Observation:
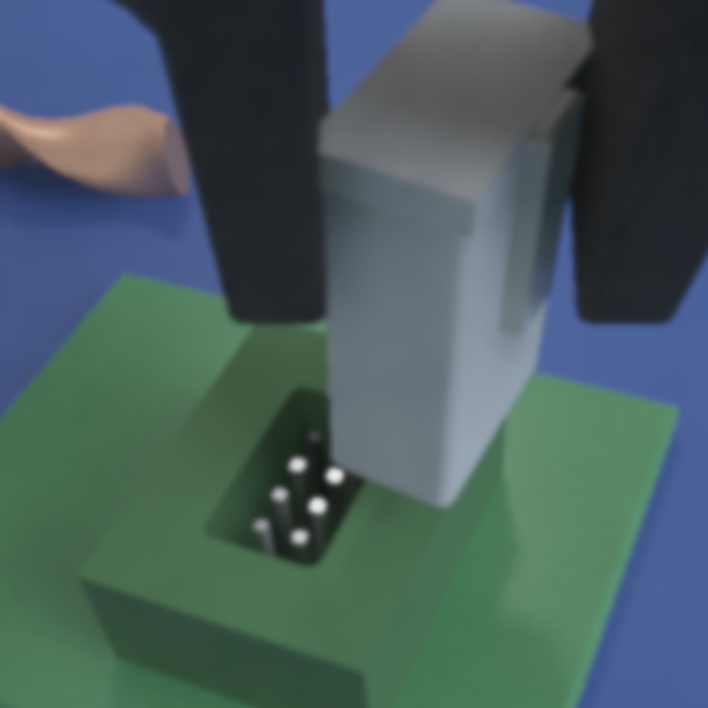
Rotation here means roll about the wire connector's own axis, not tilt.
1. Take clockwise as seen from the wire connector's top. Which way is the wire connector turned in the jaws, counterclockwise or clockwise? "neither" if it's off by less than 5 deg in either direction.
clockwise
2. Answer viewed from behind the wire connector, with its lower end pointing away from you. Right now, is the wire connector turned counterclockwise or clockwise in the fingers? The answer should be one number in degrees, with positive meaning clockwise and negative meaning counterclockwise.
28
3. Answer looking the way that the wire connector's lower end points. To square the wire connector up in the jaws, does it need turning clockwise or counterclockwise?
counterclockwise
